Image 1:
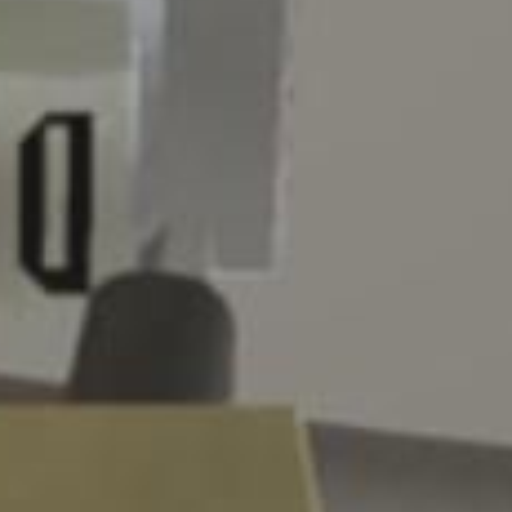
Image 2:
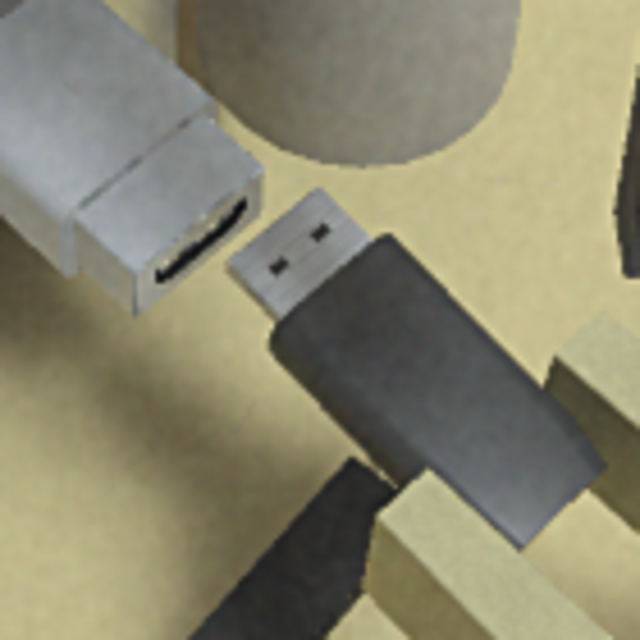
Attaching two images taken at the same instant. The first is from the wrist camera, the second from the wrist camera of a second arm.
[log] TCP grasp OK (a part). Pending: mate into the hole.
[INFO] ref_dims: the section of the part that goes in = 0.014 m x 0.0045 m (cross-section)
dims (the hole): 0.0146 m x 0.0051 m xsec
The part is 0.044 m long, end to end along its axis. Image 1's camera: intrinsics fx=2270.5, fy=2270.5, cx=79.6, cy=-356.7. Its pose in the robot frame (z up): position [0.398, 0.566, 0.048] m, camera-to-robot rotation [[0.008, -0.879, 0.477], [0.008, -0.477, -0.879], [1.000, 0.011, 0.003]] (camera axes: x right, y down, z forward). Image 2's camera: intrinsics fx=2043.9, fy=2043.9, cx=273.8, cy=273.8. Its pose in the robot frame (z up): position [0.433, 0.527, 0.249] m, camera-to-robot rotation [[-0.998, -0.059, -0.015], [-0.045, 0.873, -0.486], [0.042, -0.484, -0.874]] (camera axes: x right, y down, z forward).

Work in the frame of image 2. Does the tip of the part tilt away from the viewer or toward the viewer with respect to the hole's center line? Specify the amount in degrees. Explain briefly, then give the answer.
If it were straight, the part would be seen about 71° from end-on
It's seen about 78° from end-on
Its rear end leans 78 - 71 = 7° away from the viewer, so its tip points toward the viewer
Final answer: 7° toward
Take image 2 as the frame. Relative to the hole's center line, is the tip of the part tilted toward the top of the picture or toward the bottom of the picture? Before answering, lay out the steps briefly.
Tip at (270, 230)
30 mm back along its center line: (461, 427)
If it were straight, that would be at (471, 409)
The difference has a component of 20.0 px toward the bottom of the picture
At about 9.43 px/mm, that's 20.0 / 9.43 = 2.1 mm
Its rear end leans asin(2.1 / 30) = 4° that way, so its tip points toward the top of the picture
Final answer: up
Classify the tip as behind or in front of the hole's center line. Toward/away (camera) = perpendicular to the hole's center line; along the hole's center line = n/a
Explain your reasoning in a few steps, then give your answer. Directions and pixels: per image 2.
Image 2: tip at (270, 230), hole at (201, 243)
Image 1: tip at (174, 312), hole at (55, 204)
Let g be the gap along the axis, d the offset away from image 2's camera, and s the offset downward in image 2
s ≈ -6.3 mm
In image 2 it looks 4.6 mm out along the axis: 0.94 g + 0.35 d + 0.01 s = 4.6
In image 1 it looks 8.0 mm across the axis (right is positive): -0.92 d - 0.4 s = 8.0
Solving: g = 7.2 mm, d = -6.0 mm
Final answer: in front
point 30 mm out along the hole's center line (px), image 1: (49, 505)
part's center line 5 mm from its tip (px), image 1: (165, 358)
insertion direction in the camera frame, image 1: [0.00, -0.33, 0.95]
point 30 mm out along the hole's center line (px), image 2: (392, 416)
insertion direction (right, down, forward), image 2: [-0.70, -0.63, 0.32]
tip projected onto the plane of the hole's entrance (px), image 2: (224, 189)
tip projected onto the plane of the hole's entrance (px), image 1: (170, 249)
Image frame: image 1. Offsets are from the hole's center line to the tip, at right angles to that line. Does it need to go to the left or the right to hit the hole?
left
